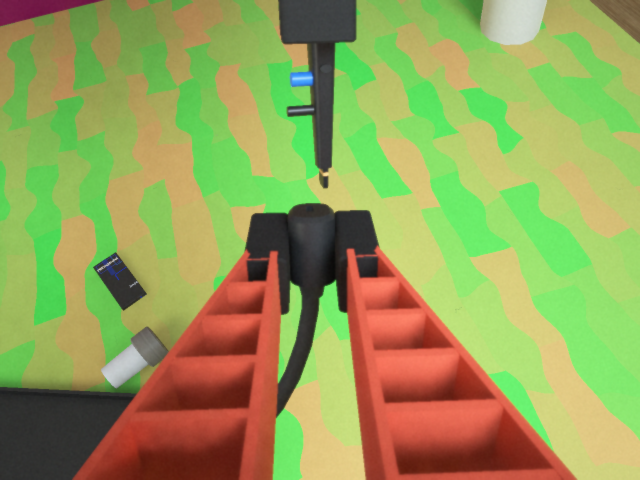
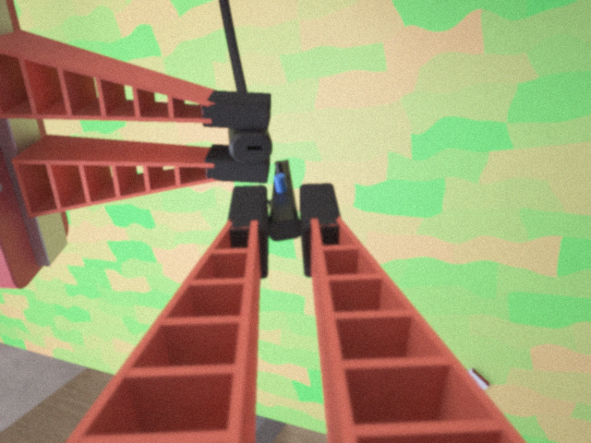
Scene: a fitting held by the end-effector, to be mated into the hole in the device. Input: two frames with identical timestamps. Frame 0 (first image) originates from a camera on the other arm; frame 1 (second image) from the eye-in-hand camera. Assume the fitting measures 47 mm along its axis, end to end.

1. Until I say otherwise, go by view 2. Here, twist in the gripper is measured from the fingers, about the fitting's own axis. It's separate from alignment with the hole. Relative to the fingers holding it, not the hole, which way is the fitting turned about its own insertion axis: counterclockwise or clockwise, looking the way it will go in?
Counterclockwise

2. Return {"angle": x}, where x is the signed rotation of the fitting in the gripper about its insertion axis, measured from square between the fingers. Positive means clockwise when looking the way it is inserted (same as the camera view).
{"angle": -9}

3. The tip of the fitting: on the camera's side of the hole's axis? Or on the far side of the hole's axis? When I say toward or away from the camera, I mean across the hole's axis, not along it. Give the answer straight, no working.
Far side

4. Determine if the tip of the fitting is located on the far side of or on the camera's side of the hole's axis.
Far side

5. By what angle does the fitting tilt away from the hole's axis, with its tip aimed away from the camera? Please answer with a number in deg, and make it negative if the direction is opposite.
2

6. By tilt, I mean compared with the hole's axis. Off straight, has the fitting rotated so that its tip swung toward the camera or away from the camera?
Away from the camera

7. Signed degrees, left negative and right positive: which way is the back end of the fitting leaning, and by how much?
-7°

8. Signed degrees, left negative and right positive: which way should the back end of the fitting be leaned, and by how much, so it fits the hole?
+7°
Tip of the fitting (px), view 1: (323, 186)
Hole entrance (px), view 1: (309, 208)
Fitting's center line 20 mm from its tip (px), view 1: (322, 110)
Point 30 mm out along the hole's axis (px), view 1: (305, 82)
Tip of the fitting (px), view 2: (282, 161)
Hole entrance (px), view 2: (254, 148)
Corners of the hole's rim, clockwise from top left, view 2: (247, 145), (262, 145), (262, 150), (247, 150)
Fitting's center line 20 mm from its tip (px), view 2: (283, 186)
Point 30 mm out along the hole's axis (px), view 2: (263, 185)
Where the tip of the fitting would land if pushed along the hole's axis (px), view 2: (281, 157)
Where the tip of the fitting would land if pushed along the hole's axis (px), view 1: (324, 198)
